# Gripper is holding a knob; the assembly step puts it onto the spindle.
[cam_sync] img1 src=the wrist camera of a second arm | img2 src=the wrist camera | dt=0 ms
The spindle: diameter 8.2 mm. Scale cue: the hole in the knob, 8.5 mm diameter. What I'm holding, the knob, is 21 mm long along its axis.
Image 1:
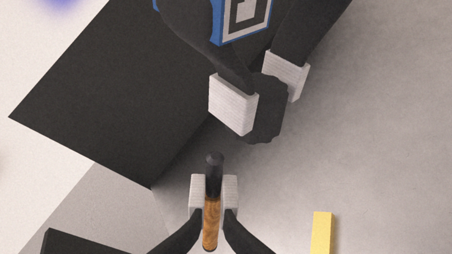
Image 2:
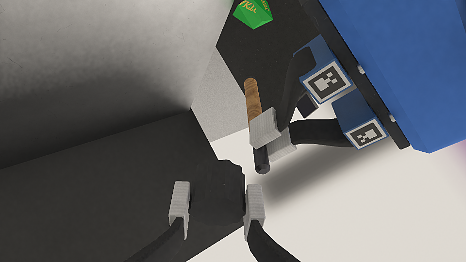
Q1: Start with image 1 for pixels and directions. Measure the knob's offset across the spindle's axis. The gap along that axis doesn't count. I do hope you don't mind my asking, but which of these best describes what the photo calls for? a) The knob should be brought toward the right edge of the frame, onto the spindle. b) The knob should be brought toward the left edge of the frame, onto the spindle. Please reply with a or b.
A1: b
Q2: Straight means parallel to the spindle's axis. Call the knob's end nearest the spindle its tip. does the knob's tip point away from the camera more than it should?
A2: no
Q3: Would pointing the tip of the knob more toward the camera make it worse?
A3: Yes
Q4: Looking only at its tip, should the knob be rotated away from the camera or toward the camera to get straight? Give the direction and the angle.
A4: Away from the camera, 4°
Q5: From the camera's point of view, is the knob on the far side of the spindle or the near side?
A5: The far side
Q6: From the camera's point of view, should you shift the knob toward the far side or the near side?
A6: The near side
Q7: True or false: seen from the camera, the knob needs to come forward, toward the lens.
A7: True
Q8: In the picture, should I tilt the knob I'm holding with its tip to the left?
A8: Yes
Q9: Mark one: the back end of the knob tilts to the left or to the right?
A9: left
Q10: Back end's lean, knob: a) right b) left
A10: b
